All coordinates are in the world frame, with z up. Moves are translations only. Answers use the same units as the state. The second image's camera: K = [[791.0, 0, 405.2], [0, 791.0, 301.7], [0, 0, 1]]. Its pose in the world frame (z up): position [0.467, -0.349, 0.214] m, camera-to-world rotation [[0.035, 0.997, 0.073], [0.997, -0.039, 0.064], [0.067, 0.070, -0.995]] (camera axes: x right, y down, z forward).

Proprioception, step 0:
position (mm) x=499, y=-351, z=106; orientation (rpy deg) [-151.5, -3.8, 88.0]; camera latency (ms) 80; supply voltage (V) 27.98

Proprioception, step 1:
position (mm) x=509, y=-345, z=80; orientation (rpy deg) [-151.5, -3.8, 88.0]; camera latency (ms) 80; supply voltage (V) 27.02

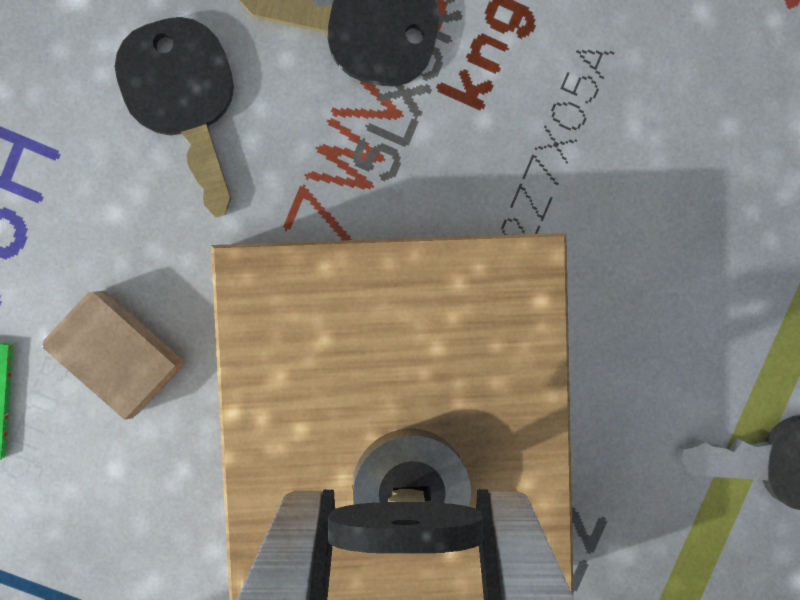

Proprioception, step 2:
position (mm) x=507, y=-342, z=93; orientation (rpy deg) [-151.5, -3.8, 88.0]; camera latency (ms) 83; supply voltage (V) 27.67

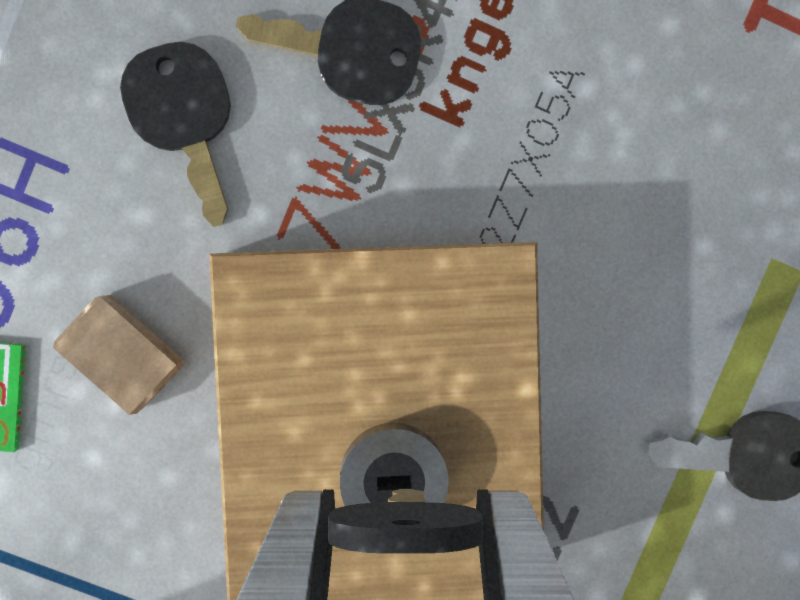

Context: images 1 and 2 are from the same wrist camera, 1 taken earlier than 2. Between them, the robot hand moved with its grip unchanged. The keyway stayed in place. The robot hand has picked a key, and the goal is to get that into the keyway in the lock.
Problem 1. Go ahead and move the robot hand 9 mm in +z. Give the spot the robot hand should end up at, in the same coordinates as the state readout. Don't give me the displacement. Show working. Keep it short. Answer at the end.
Now at x=507, y=-342, z=93
Move by x=0, y=0, z=9
x: 507 + 0 = 507
y: -342 + 0 = -342
z: 93 + 9 = 102
Answer: x=507, y=-342, z=102
